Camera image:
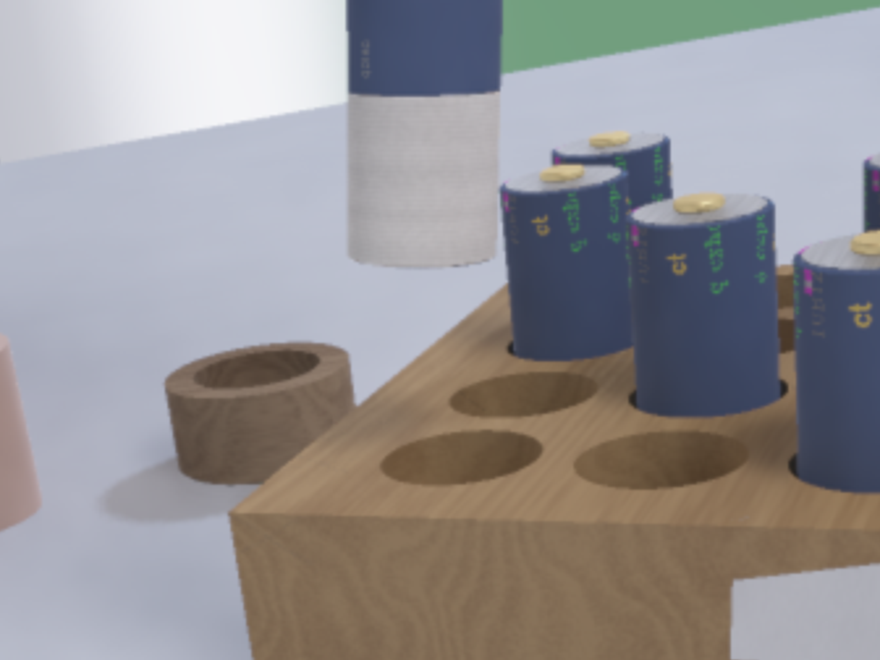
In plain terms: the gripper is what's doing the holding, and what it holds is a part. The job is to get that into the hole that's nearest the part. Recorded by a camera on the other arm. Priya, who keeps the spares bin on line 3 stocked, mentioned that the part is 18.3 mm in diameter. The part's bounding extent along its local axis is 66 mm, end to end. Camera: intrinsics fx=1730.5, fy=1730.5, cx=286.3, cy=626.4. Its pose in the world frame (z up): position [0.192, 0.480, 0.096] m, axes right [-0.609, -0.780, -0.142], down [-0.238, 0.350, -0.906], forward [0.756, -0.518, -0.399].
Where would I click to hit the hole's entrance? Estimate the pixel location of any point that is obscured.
[461, 456]

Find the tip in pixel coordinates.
[421, 257]

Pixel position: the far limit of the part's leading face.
[420, 246]

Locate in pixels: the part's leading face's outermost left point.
[347, 258]

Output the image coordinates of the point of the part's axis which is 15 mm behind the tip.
[422, 131]

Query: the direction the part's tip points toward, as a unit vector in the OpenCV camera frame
[0.02, 0.93, 0.35]

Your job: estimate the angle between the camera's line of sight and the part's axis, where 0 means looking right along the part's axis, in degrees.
81

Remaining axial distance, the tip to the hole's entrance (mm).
24 mm

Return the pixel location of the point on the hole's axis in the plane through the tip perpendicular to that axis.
[440, 264]

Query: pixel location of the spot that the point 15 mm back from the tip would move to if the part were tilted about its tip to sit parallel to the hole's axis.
[407, 133]

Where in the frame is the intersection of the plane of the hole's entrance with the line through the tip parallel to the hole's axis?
[442, 445]

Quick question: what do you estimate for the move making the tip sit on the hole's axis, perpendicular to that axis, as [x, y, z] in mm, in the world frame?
[-5.4, 1.8, 0.0]

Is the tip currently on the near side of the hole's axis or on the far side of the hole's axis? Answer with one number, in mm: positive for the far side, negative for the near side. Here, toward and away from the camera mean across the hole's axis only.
5

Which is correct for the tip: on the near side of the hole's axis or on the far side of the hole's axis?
Far side

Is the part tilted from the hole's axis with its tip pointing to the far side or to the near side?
Near side

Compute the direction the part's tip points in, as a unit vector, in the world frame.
[0.04, 0.13, -0.99]

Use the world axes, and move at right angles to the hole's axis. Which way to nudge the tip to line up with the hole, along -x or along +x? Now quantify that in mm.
5 mm -x

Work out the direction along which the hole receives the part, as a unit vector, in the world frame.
[0.00, 0.00, -1.00]

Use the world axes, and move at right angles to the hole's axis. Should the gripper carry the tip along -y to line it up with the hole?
No

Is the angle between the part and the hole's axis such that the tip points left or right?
Left
